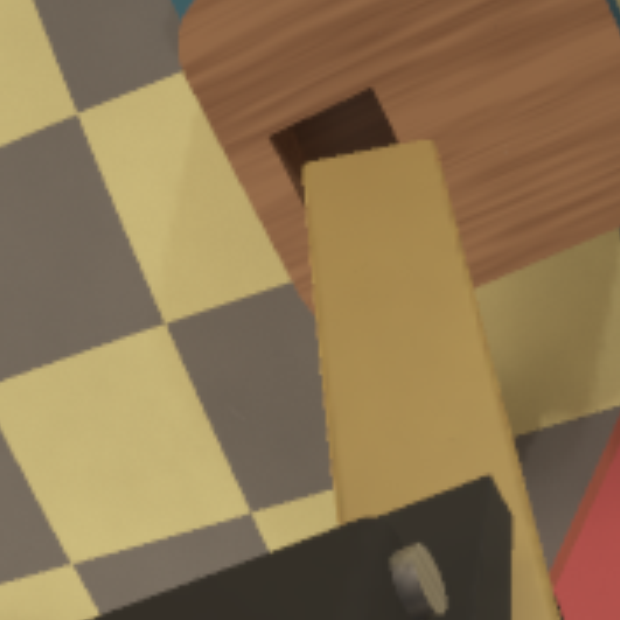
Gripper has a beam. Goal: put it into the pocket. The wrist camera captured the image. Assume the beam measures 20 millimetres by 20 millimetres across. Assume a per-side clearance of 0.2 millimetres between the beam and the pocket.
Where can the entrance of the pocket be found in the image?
(345, 162)

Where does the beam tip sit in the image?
(378, 205)

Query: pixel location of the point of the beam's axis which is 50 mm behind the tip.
(421, 442)

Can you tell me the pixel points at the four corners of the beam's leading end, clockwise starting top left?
(300, 164), (435, 137), (452, 244), (326, 269)

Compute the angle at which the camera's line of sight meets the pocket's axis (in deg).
14.2°

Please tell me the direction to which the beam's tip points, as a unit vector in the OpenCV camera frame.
[-0.18, -0.69, 0.71]

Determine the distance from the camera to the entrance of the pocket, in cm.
20.8 cm

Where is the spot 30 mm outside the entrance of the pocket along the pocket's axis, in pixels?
(324, 206)

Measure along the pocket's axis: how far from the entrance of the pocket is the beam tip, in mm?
Can't tell exactly from nearly end-on: probably 21 to 43 mm. A look from the side would help.

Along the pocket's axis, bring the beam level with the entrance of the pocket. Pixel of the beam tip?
(392, 161)

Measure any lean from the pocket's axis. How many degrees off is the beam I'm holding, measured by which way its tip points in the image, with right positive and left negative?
-9.2°

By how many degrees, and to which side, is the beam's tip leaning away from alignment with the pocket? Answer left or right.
9.2 degrees, left

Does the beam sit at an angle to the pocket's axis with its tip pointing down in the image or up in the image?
Up

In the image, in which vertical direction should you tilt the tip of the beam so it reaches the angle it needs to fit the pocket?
Down

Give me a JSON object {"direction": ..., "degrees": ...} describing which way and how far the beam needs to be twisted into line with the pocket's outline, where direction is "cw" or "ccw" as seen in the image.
{"direction": "ccw", "degrees": 16.2}

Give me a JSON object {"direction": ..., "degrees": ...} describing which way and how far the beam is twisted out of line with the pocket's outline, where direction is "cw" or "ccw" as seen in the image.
{"direction": "cw", "degrees": 16.2}

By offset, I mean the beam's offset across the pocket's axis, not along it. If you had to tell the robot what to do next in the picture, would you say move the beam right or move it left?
I'd say move it left.

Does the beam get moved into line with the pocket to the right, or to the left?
left
